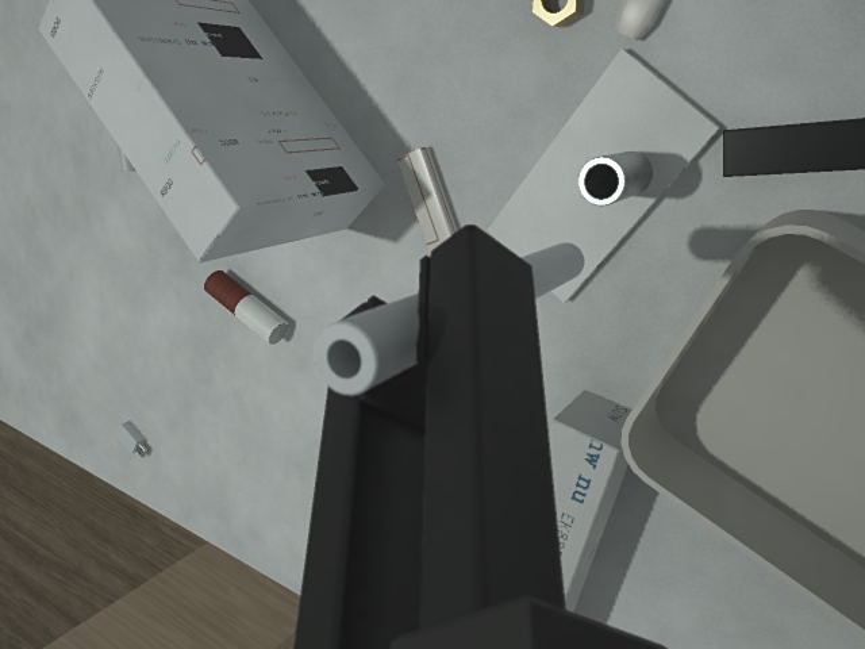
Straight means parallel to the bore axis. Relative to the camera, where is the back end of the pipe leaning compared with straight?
Toward the camera
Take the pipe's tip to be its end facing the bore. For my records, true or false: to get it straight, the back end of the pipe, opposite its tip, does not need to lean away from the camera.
False
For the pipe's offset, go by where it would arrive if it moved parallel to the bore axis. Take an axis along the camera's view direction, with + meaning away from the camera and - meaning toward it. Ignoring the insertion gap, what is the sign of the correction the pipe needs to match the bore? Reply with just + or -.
-
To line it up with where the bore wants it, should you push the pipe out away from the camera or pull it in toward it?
Pull in
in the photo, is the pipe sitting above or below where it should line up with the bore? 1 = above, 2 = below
2
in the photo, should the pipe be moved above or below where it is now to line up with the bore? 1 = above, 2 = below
1
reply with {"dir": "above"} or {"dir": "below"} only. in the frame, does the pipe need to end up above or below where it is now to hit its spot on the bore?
{"dir": "above"}
